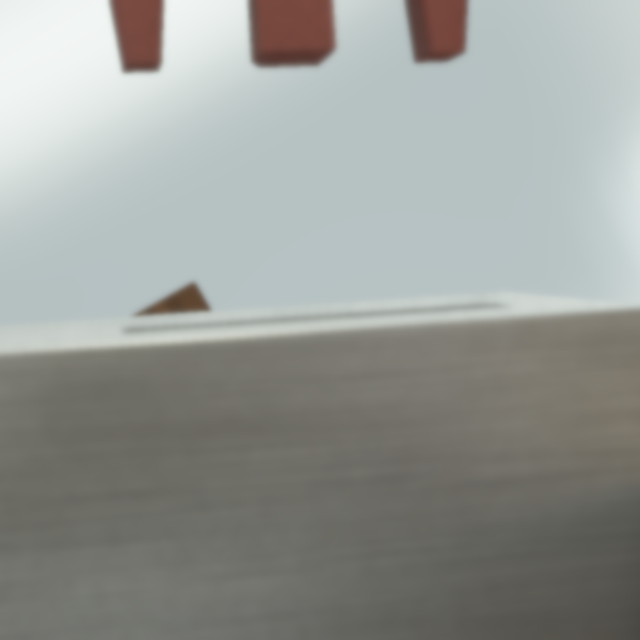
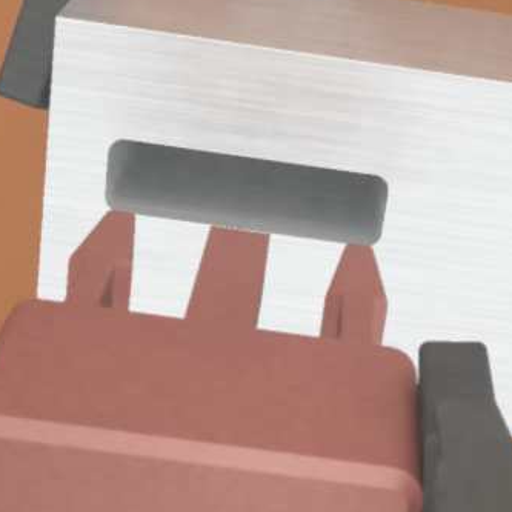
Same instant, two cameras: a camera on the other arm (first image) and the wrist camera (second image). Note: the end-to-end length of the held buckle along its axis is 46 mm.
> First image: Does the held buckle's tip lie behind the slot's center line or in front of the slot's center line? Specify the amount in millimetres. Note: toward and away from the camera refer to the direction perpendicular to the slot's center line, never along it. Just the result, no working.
0.3 mm behind
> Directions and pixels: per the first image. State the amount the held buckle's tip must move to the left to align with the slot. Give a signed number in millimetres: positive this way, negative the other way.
-0.5
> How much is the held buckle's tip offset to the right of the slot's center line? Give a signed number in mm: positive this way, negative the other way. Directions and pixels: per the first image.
-0.5
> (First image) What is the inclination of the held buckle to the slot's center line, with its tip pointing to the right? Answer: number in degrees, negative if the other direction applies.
0
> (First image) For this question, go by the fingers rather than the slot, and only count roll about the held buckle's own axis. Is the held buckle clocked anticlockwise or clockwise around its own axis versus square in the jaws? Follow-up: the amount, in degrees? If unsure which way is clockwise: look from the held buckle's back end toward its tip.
8° clockwise
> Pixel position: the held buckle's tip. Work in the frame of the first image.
[293, 62]
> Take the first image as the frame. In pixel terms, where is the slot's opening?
[317, 317]
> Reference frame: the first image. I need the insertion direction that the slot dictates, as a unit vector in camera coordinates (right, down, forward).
[0.06, 0.99, 0.12]
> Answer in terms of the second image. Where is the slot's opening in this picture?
[246, 193]
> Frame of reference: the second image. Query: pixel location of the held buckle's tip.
[237, 260]
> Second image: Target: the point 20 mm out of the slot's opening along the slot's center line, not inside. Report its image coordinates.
[230, 263]
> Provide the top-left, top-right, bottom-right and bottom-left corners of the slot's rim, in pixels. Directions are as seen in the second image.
[109, 137], [390, 177], [379, 248], [103, 210]
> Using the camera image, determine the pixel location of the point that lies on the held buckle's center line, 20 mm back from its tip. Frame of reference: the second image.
[216, 349]
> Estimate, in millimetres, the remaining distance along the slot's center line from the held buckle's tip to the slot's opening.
18.0 mm
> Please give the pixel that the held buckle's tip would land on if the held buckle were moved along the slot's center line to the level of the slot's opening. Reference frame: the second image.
[251, 197]
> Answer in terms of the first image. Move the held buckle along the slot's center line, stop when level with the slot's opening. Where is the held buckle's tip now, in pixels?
[310, 317]
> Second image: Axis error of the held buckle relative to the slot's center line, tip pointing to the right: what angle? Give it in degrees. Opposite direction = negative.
0
